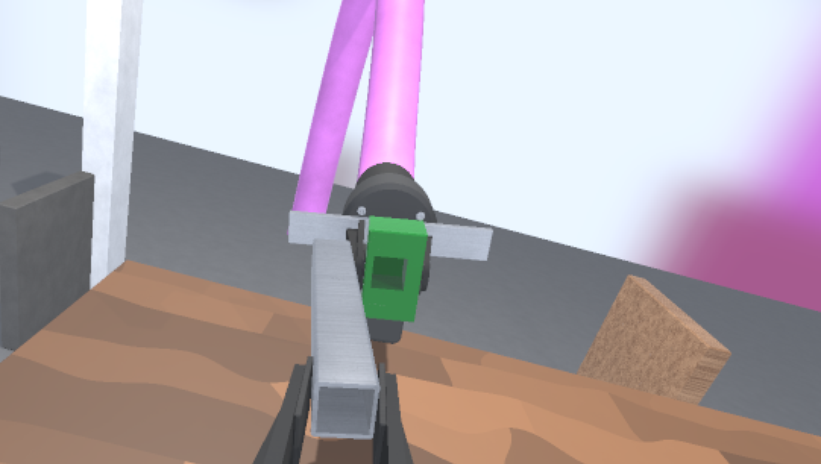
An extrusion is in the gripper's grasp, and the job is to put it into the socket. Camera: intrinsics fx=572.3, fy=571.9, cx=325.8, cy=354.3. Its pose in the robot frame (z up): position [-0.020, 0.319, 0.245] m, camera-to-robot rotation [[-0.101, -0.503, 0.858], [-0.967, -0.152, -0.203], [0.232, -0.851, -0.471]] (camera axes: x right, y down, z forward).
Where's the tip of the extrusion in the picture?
(330, 257)

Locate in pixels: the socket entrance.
(389, 273)

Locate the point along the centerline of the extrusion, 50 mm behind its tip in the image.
(334, 305)

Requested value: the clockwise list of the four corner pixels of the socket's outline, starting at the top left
(374, 256), (407, 259), (403, 290), (370, 287)

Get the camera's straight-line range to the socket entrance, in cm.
26.8 cm

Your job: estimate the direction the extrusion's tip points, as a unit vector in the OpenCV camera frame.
[-0.02, -0.46, 0.89]

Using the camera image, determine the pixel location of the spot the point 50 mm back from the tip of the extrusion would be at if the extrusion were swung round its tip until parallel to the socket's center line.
(319, 303)

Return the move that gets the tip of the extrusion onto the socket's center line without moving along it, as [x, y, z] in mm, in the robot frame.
[-5.4, -27.5, -9.6]

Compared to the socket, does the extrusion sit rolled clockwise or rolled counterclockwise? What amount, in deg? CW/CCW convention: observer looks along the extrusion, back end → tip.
0°

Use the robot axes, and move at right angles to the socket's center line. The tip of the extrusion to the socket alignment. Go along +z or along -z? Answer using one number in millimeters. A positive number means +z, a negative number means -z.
-9.6

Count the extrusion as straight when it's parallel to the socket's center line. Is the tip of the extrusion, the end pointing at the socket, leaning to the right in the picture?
No

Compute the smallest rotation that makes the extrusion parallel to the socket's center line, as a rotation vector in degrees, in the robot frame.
[0, -1, -6]

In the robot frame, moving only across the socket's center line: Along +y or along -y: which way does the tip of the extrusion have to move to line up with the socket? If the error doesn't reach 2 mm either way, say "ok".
-y

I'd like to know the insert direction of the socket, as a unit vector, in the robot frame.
[0.98, -0.19, -0.02]

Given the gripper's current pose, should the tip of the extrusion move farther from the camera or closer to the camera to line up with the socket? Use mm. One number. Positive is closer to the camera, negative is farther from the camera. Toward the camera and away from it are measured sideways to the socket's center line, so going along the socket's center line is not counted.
-14.9

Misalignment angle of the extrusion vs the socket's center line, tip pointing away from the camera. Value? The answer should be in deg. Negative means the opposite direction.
0
